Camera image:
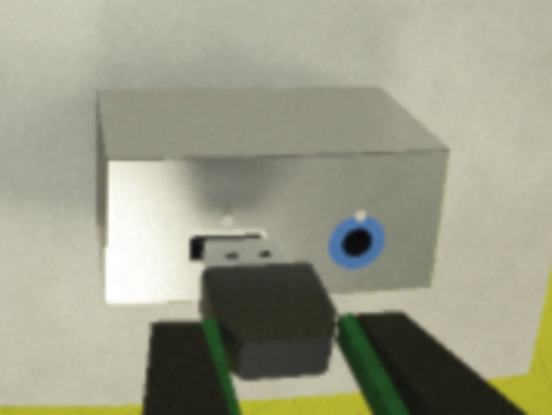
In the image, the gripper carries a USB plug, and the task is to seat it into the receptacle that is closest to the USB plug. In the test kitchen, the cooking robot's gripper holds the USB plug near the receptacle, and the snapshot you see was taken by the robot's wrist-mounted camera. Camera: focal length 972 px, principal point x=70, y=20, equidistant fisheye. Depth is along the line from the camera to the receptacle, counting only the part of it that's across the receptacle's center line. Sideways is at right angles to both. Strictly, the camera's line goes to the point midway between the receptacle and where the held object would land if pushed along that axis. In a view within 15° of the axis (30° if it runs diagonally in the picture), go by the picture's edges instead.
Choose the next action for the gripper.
Tilt the USB plug's rear end 2 degrees to the near side, pivoting on its tip. Shift the USB plug 2.1 mm left and 3.3 mm to the far side. Then guide it straight in.
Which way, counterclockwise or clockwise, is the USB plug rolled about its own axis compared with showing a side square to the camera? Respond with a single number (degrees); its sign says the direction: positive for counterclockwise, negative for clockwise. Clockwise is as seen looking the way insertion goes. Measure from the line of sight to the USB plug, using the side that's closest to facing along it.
-24
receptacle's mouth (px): x=225, y=248
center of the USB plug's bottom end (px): x=240, y=250
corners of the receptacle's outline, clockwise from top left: x=189, y=236, x=262, y=233, x=259, y=260, x=188, y=262
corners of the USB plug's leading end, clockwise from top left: x=204, y=240, x=277, y=236, x=275, y=261, x=202, y=264
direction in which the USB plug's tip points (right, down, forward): [-0.04, -0.25, 0.97]
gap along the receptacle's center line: 9.1 mm
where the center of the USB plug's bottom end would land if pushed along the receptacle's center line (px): x=230, y=227
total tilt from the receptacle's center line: 2 degrees
